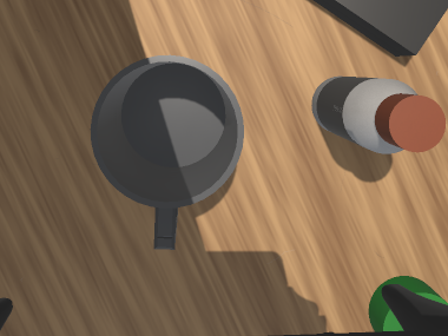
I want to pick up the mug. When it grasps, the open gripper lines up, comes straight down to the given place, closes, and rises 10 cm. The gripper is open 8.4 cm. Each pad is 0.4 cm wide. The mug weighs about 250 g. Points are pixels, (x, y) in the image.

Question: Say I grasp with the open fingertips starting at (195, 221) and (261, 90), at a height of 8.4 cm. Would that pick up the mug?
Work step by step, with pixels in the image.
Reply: Way in: clear.
The fingers overlap it by 1.4 cm from their tips.
They meet a corner or a slope.
That's too steep for friction to hold.
Answer: No
